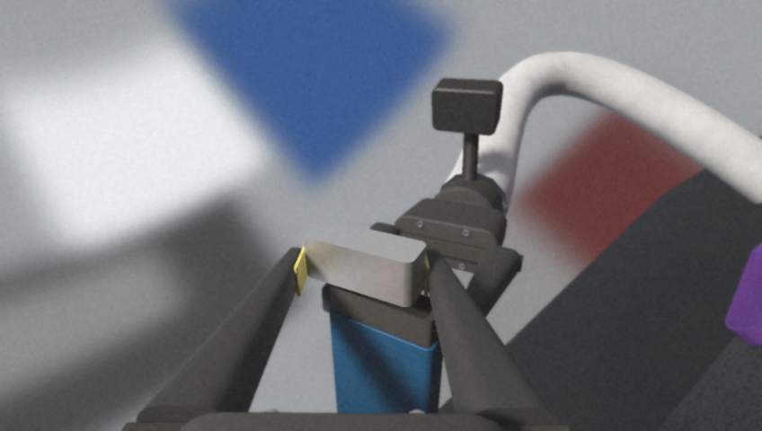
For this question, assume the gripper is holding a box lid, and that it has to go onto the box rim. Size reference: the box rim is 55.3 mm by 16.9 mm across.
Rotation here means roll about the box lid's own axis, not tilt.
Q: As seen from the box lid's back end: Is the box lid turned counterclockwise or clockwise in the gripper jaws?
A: clockwise
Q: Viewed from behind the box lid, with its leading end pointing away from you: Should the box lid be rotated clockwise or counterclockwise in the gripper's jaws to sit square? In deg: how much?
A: counterclockwise, 27°
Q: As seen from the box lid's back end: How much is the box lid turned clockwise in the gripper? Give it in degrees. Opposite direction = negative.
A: 27
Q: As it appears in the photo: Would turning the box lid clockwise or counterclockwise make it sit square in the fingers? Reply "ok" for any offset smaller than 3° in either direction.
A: counterclockwise
